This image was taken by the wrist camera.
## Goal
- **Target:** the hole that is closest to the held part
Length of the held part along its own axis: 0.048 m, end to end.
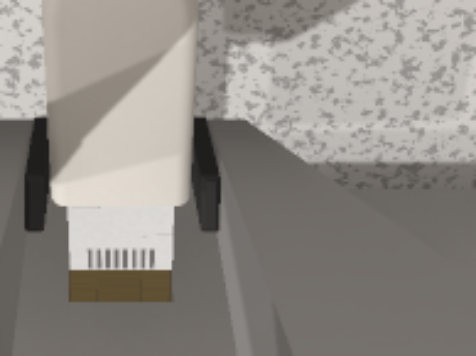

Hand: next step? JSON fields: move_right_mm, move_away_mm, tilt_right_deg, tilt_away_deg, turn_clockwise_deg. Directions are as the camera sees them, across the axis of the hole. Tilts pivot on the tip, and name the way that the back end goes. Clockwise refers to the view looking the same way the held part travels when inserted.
{"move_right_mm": 0.0, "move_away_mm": 0.0, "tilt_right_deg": 0, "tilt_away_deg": 0, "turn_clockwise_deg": 0}
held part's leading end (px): [120, 248]
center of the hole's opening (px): [120, 277]
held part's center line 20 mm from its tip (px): [120, 129]
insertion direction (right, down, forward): [0.00, 0.77, 0.64]
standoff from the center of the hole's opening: 5 mm
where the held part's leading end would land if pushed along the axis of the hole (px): [120, 277]
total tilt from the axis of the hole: 0°
